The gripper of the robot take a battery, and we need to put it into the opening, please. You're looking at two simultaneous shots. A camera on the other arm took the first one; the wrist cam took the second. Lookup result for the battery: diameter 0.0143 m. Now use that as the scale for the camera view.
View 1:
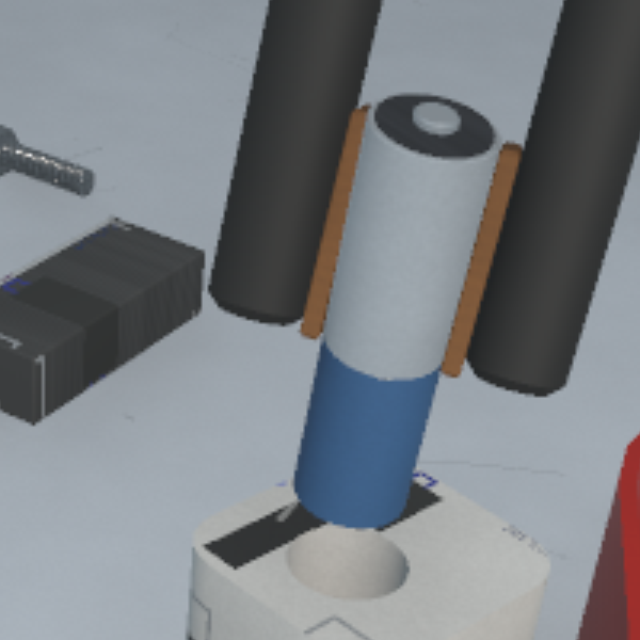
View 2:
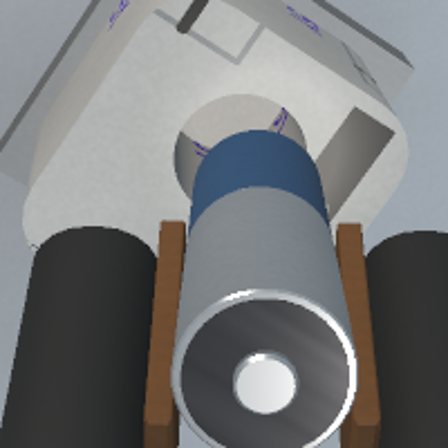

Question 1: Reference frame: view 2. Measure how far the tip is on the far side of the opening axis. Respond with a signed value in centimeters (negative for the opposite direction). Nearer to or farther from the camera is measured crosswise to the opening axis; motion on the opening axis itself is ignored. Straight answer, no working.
0.06
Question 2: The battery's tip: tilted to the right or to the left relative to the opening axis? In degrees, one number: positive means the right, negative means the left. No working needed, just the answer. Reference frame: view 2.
3.4
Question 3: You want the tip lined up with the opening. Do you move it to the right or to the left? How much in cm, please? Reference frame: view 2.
left, 0.10 cm
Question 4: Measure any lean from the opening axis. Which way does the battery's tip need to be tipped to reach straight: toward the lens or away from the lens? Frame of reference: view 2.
Toward the lens, by 5.2°.
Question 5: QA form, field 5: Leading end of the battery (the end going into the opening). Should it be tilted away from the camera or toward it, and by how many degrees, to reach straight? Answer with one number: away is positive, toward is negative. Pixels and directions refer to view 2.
-5.2°
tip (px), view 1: [349, 493]
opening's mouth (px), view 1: [347, 562]
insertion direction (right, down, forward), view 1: [-0.11, 0.76, 0.64]
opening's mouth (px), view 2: [241, 158]
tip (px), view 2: [257, 191]
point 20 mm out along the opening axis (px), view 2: [255, 221]
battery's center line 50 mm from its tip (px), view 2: [265, 378]
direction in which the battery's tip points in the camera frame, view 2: [-0.06, -0.27, 0.96]
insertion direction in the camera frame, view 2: [-0.14, -0.34, 0.93]
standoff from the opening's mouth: 1.02 cm
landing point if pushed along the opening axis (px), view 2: [249, 160]
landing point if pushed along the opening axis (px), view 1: [340, 559]
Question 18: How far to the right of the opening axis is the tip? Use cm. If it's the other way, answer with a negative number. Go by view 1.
-0.10
